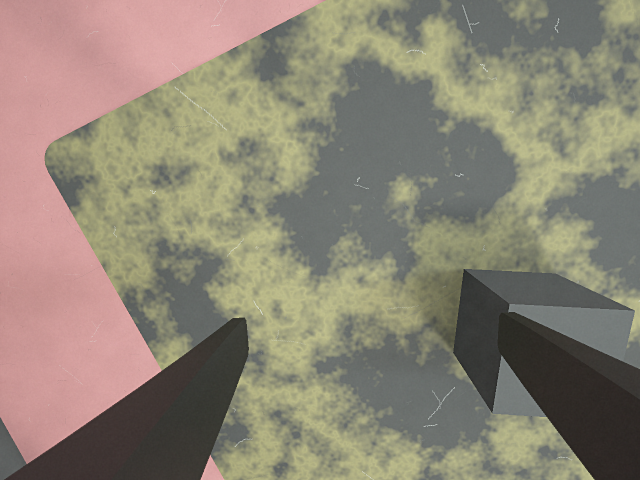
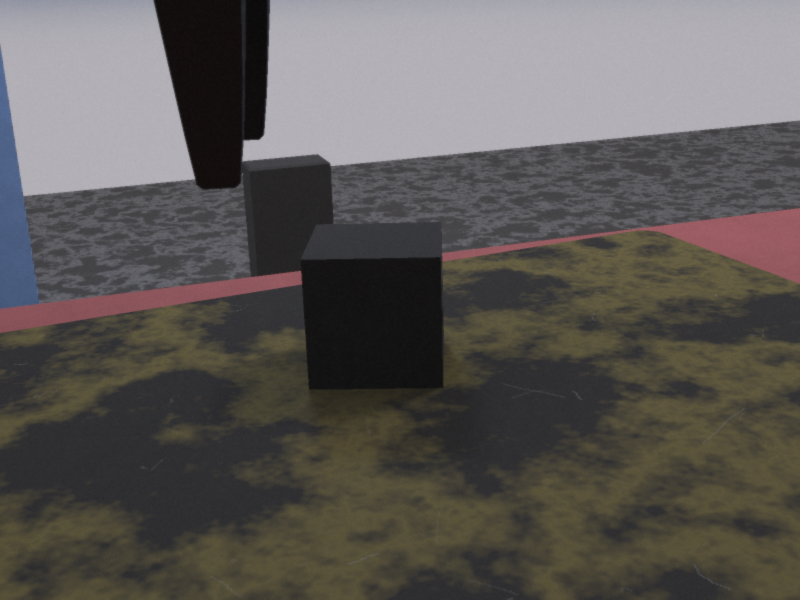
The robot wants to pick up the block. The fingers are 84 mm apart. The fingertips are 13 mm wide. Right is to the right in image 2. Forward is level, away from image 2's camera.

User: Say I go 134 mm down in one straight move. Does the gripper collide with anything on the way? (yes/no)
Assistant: yes
